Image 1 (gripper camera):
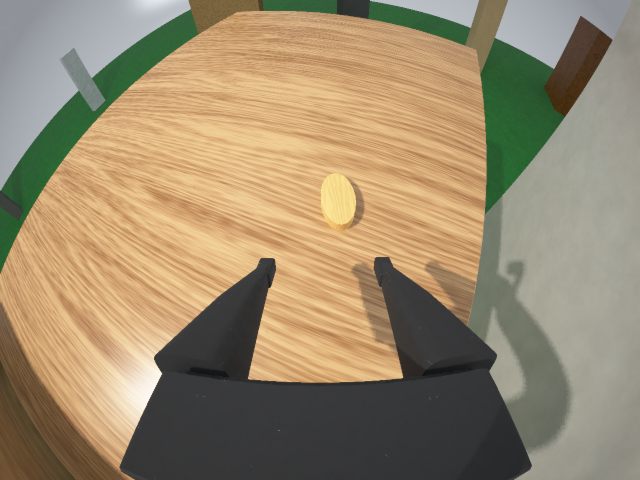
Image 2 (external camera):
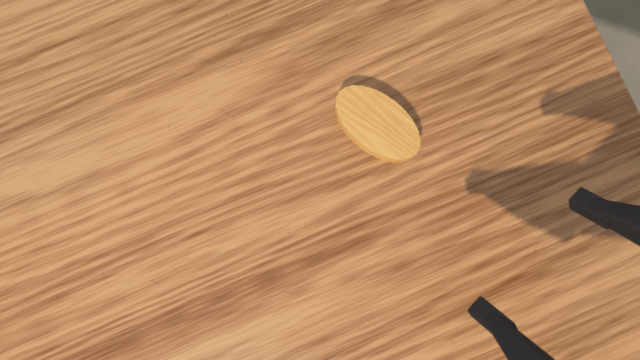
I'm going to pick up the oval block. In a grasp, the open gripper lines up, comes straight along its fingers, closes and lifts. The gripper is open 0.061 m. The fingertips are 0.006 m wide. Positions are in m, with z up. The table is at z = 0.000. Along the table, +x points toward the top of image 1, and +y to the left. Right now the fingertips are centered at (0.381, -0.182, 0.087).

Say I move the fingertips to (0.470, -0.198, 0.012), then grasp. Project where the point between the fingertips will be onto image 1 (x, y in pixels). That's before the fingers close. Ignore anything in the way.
(340, 205)

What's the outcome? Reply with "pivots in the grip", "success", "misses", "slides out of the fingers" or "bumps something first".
success

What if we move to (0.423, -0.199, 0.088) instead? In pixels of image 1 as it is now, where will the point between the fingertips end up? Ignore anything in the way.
(349, 204)

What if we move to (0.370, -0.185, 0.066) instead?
(329, 288)

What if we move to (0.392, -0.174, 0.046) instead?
(315, 268)

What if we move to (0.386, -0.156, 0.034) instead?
(292, 279)

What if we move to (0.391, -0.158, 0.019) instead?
(298, 278)

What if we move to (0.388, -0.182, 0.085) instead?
(324, 253)

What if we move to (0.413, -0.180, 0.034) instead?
(322, 248)
